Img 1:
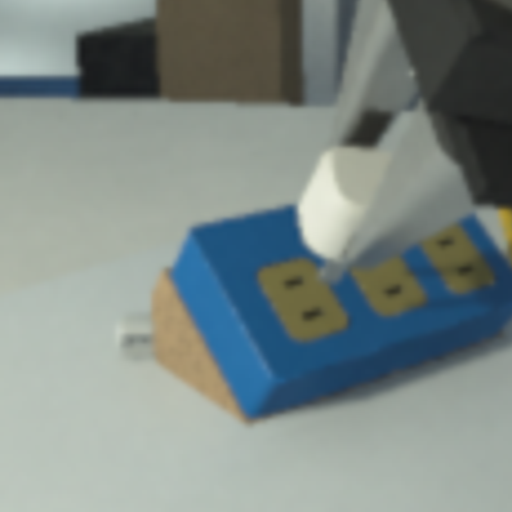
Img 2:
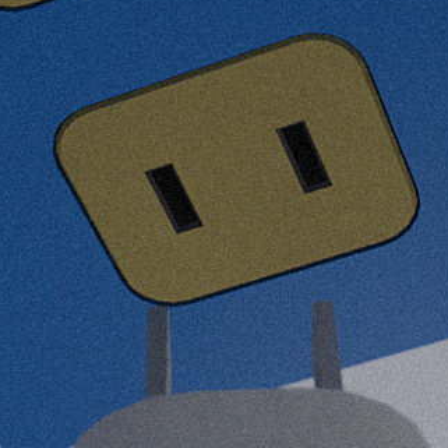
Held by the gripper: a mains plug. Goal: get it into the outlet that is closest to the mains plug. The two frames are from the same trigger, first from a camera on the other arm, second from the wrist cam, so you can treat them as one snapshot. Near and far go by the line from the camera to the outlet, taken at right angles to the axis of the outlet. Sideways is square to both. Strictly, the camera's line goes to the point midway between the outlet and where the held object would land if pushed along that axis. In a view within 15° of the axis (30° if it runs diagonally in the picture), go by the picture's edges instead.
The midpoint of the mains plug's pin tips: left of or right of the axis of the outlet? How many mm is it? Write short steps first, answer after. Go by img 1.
Tip at x=324, y=262, outlet at x=303, y=298
Gap along the axis ≈ 19.7 mm
Pushed straight in, it lands at x=300, y=299
Its miss has a component of 1.5 px left
Scale that way ≈ 3.14 px/mm
Offset = 1.5 / 3.14 = 0.5 mm
Final answer: left, 0.5 mm

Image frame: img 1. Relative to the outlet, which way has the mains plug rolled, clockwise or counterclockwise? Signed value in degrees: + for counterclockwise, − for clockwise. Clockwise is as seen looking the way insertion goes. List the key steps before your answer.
Across its tip, its midline runs from x=314, y=262 to x=333, y=263
Matched to the outlet, that would run from x=315, y=265 to x=332, y=260
So it's rolled about 21° clockwise
Final answer: -21

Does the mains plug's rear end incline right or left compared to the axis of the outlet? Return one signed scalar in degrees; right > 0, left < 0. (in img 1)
-1

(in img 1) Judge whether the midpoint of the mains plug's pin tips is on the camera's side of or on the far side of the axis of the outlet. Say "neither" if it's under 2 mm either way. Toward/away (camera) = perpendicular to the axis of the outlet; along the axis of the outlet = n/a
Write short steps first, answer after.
Img 1: tip at x=324, y=262, outlet at x=303, y=298
Img 2: tip at x=241, y=330, outlet at x=238, y=178
Let g be the gap along the axis, d the offset away from img 1's camera, and s the offset to the right in img 1
s ≈ -0.5 mm
In img 1 it looks 12.3 mm out along the axis: 0.67 g + 0.74 d = 12.3
In img 2 it looks 11.9 mm out along the axis: 0.56 g - 0.44 d - 0.7 s = 11.9
Solving: g = 19.7 mm, d = -1.2 mm
Final answer: neither

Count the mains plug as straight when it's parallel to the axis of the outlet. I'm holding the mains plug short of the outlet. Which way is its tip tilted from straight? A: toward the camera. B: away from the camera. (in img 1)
B

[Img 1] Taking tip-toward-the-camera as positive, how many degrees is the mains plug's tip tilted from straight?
-5 degrees
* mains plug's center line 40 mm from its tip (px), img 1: x=370, y=181
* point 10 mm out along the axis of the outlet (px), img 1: x=315, y=279
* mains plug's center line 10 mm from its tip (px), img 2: x=245, y=427
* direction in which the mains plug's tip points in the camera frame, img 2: [-0.05, -0.57, 0.82]
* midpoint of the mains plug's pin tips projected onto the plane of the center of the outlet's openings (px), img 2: x=246, y=188

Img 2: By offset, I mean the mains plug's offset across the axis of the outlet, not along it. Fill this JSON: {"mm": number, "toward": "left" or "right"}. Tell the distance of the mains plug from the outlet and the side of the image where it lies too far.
{"mm": 0.7, "toward": "right"}

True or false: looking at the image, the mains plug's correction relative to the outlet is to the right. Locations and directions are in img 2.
False
